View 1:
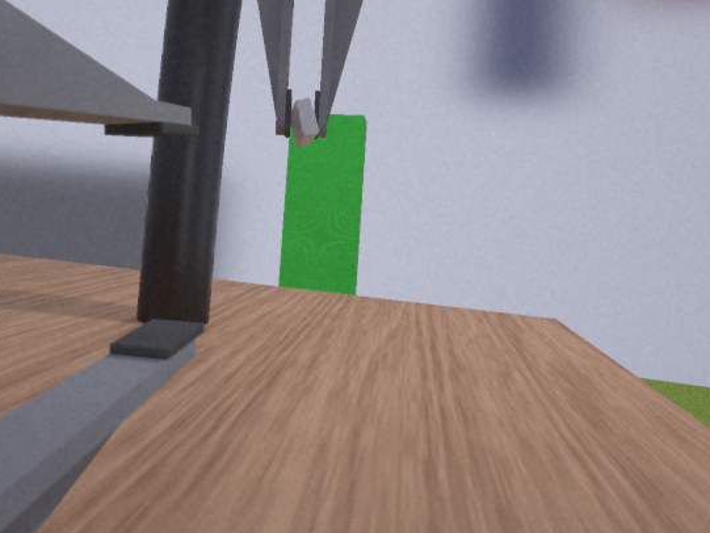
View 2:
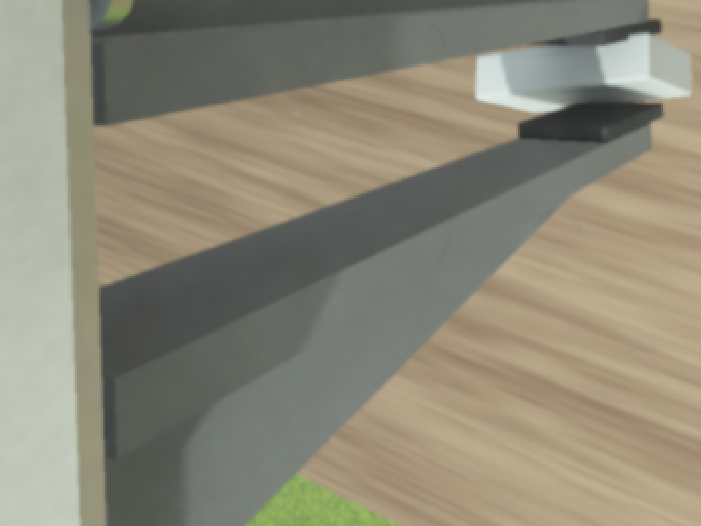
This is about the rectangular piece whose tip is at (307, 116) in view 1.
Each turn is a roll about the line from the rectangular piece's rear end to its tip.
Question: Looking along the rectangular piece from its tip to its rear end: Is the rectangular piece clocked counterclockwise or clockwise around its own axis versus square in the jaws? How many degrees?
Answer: counterclockwise, 17°
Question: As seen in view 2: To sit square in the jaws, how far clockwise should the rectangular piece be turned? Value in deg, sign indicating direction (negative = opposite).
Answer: -17
